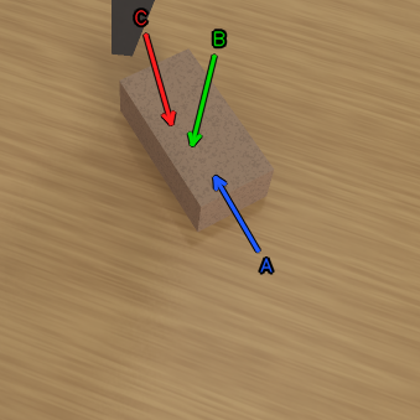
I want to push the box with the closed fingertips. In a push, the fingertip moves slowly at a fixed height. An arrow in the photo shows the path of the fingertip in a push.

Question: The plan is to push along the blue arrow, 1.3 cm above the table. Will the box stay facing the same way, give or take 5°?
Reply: Yes

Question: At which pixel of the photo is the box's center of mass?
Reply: (193, 138)

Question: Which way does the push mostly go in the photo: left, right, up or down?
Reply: up

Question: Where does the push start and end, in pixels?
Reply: From (257, 250) to (215, 177)
